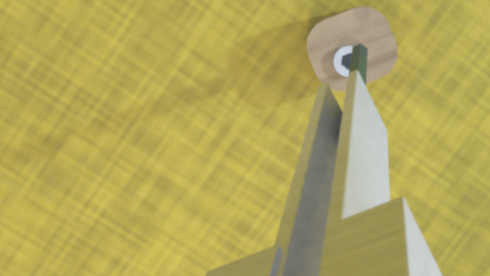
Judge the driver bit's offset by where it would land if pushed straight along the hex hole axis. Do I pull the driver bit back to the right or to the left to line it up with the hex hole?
left
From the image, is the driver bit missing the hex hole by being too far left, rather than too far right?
No
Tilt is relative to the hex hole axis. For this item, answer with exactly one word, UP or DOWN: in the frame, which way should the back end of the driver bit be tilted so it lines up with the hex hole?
UP
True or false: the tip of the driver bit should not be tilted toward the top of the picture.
True
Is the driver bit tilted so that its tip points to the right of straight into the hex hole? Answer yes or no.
yes
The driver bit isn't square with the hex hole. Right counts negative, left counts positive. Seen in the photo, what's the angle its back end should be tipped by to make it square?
-5°
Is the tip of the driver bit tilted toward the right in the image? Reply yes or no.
yes
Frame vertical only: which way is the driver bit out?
Toward the top
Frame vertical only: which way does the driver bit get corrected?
Toward the bottom
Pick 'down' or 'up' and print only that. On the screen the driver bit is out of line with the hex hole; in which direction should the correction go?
down
